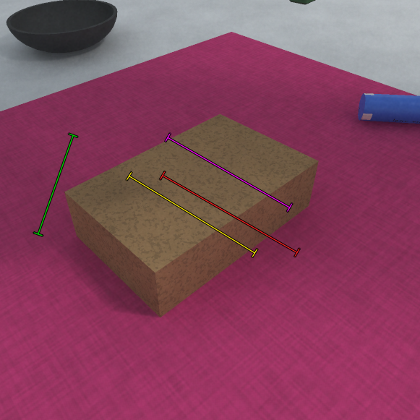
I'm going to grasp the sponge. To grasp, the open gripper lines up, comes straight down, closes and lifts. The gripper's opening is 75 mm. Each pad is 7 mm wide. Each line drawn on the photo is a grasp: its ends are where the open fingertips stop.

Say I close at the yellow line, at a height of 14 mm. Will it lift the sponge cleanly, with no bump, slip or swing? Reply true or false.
true
